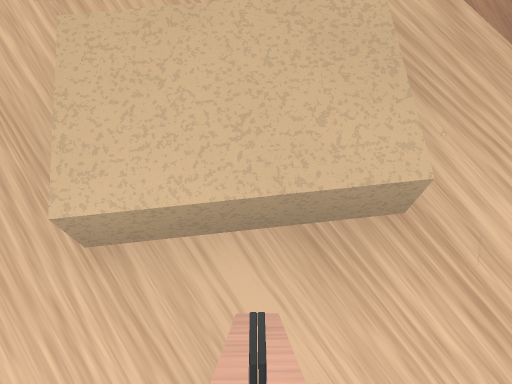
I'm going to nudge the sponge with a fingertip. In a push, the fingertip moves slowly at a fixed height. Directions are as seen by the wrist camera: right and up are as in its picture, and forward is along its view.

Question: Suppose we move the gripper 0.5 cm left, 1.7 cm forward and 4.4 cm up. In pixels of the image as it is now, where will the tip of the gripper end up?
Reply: (240, 157)

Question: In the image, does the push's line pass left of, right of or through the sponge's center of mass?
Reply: Through it

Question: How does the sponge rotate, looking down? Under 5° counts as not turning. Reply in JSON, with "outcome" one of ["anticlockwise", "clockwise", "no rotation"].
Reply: {"outcome": "no rotation"}
